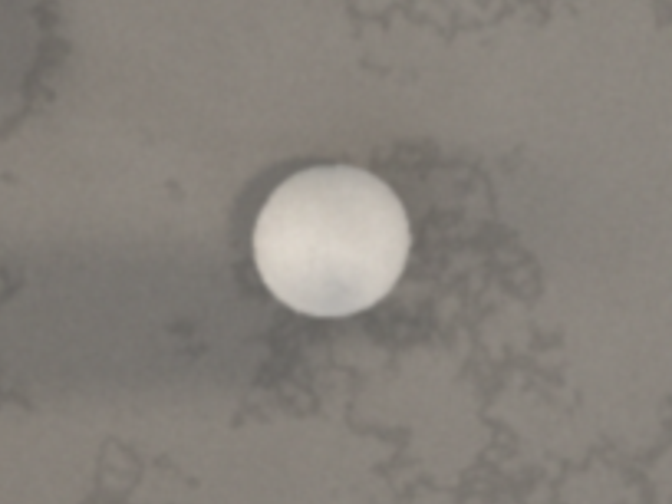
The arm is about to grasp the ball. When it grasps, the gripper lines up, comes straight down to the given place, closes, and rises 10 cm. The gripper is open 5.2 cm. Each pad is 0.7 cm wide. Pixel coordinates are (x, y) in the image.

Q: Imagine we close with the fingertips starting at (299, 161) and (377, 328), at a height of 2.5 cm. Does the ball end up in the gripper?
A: Yes
